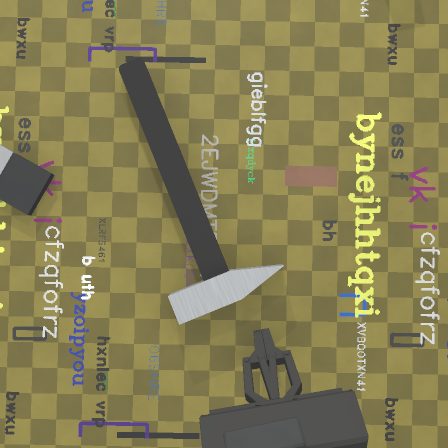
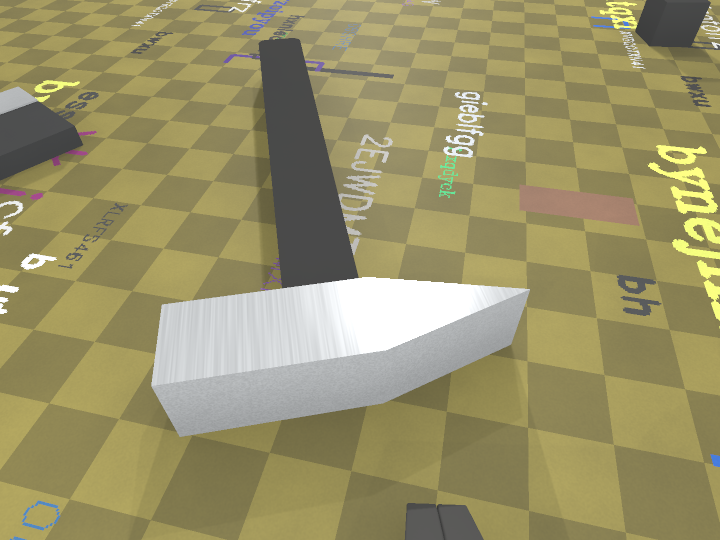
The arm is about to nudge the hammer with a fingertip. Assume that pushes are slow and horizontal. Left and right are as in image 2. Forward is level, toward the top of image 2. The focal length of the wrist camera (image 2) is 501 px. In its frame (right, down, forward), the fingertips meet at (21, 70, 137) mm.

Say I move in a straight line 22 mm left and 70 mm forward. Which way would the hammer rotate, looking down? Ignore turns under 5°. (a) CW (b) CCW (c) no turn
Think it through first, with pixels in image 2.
The push goes from (436, 526) to (356, 324).
In image 2, it goes mostly up.
The center of mass is at (314, 314). Projected to the push's height, it's at (316, 331).
The push's line passes right of the center of mass.
Pushing up, right of the center of mass, turns it counterclockwise.
Answer: b
